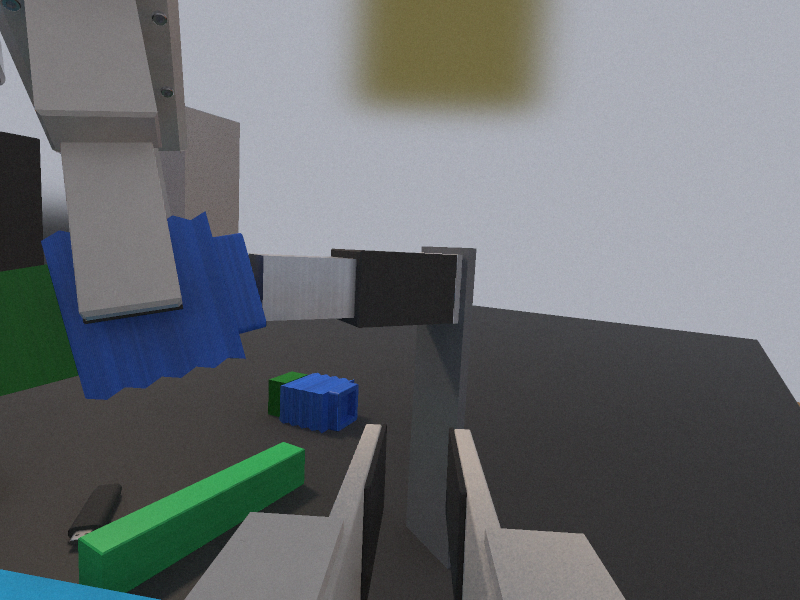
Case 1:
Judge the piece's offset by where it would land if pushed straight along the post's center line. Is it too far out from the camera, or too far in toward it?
Too far in toward the camera, 4.9 mm.
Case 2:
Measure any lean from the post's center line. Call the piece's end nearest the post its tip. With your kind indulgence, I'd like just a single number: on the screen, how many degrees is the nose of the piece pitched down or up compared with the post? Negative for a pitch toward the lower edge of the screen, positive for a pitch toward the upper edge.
+13°
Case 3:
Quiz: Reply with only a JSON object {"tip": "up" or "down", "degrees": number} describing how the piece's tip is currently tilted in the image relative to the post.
{"tip": "up", "degrees": 13}
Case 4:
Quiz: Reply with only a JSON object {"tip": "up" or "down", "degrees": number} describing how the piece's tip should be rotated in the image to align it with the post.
{"tip": "down", "degrees": 13}
